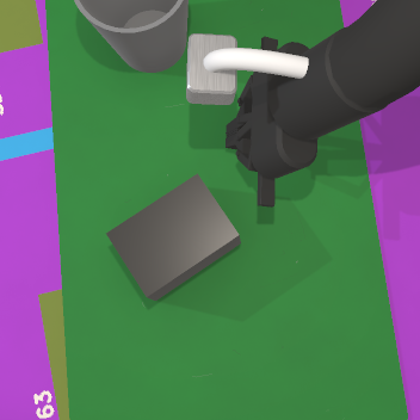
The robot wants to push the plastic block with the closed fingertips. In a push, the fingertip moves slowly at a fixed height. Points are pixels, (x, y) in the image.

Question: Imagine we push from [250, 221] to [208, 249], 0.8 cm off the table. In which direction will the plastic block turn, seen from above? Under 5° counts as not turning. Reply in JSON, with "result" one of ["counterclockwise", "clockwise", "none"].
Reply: {"result": "clockwise"}
